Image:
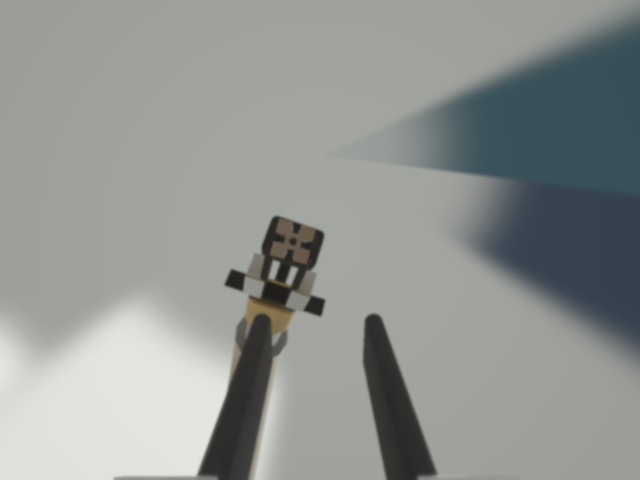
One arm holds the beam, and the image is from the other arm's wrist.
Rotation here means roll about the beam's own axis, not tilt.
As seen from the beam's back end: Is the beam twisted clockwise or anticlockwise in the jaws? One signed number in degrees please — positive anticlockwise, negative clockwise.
-4.0

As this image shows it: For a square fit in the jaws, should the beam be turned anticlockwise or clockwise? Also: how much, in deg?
Clockwise, 4.0°

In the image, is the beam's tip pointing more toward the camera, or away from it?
Toward
